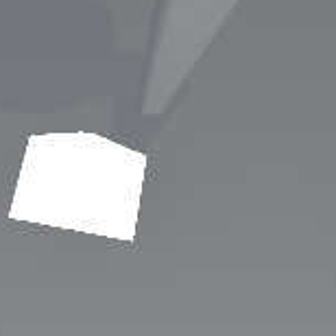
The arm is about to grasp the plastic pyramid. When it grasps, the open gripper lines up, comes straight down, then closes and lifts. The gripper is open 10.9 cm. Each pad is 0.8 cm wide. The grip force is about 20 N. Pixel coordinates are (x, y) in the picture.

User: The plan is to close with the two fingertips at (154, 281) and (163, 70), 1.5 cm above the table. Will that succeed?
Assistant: No
